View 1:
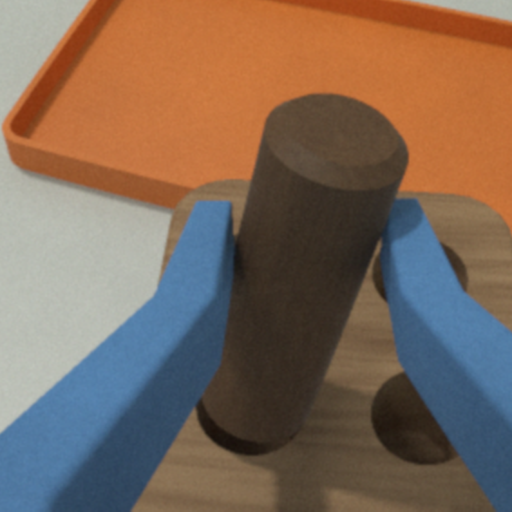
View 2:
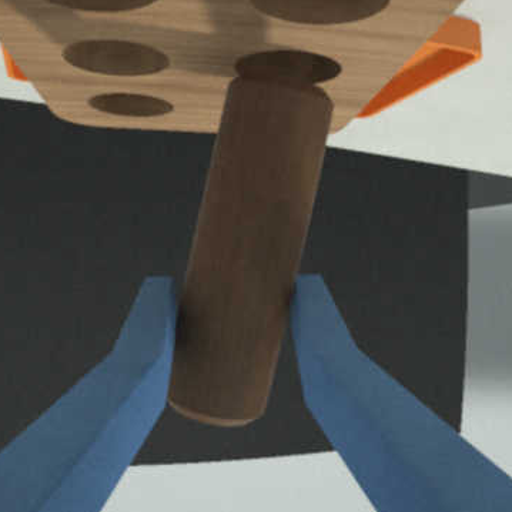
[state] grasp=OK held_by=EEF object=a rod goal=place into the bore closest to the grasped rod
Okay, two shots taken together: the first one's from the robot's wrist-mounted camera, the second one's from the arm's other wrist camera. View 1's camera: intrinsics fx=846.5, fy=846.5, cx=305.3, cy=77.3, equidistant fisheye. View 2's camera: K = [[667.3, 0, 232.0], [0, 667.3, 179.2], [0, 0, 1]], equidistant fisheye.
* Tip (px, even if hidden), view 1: (254, 402)
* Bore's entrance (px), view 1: (250, 405)
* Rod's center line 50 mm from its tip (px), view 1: (326, 176)
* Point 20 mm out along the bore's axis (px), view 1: (250, 349)
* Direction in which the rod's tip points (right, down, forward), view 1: [-0.22, 0.82, 0.53]
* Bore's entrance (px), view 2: (287, 69)
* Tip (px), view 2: (284, 83)
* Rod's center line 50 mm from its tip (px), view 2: (220, 368)
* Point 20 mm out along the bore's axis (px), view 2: (284, 184)
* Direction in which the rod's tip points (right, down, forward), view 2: [0.22, -0.98, 0.00]
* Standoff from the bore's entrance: 2.7 mm
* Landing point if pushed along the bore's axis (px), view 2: (284, 67)
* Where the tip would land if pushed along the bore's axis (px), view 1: (254, 409)

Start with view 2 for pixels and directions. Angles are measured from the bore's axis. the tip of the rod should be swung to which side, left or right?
left

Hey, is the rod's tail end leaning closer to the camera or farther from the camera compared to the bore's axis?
Farther

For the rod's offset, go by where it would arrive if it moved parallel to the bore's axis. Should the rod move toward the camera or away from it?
away

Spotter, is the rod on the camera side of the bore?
Yes
